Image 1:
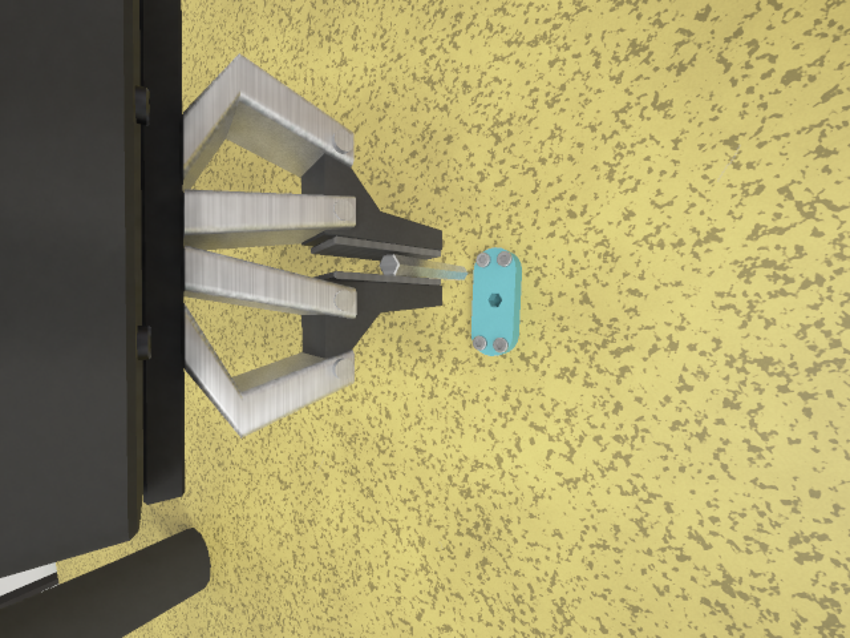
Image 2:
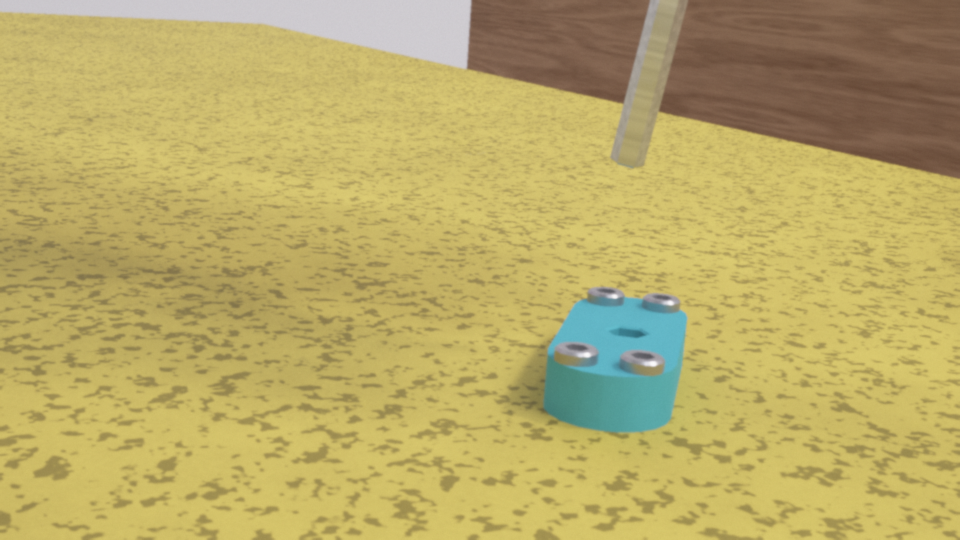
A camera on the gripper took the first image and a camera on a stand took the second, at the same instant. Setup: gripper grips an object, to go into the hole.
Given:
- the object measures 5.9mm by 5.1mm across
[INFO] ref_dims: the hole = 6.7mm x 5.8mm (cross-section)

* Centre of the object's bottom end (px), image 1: (461,273)
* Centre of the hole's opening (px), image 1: (494,300)
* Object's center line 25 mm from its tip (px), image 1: (437,270)
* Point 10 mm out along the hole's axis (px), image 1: (485,299)
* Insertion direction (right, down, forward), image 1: [0.54, -0.01, 0.84]
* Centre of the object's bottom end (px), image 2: (626,163)
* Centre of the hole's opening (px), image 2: (627,331)
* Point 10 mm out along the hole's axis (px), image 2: (633,273)
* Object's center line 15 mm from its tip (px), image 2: (649,77)
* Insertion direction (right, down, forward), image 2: [-0.07, 0.97, 0.23]
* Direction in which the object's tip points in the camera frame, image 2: [-0.21, 0.92, 0.32]
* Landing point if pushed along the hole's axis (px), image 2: (611,315)
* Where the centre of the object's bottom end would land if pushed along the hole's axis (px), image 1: (487,279)

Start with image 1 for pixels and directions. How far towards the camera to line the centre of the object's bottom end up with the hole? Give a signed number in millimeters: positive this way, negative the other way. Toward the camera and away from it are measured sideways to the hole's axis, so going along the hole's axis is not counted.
5.0

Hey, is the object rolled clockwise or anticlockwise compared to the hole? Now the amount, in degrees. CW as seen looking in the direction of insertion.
3° anticlockwise

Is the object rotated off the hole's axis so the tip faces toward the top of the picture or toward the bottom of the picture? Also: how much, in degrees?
2° up

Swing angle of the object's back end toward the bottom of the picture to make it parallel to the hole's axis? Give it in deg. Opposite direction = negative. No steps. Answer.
-2

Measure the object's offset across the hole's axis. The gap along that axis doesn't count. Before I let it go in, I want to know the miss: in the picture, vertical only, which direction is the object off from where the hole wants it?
Up

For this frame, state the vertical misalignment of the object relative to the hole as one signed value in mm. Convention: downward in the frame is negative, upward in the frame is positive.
+8.7 mm

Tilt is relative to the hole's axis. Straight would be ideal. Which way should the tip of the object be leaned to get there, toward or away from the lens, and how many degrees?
Toward the lens, 10°

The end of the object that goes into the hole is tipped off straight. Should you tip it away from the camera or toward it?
toward

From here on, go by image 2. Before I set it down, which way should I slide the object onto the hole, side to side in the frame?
Right

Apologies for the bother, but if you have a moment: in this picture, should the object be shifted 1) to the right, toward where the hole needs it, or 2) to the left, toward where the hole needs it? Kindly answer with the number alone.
1
